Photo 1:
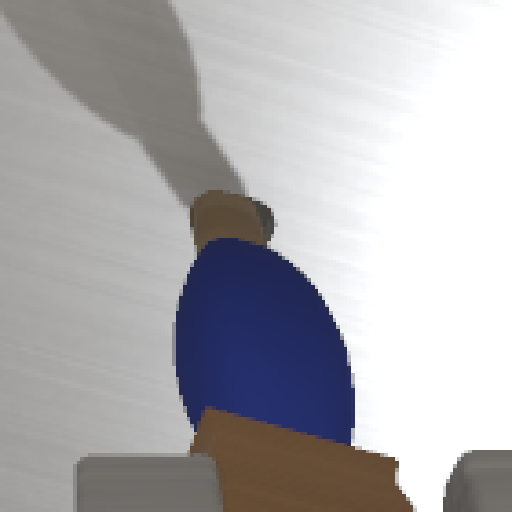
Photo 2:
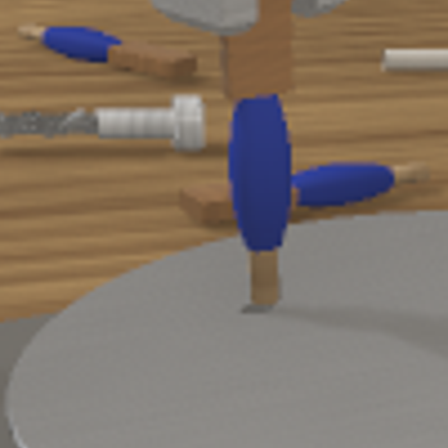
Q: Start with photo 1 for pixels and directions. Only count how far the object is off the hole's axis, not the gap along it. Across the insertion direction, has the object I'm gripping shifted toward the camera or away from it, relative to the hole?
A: It has shifted toward the camera.
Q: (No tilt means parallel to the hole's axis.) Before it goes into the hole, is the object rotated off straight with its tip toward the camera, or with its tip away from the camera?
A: It's rotated with its tip away from the camera.
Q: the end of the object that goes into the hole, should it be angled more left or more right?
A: right
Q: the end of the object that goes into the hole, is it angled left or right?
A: left
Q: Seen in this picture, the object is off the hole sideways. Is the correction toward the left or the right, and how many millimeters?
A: Toward the right, 0.7 mm
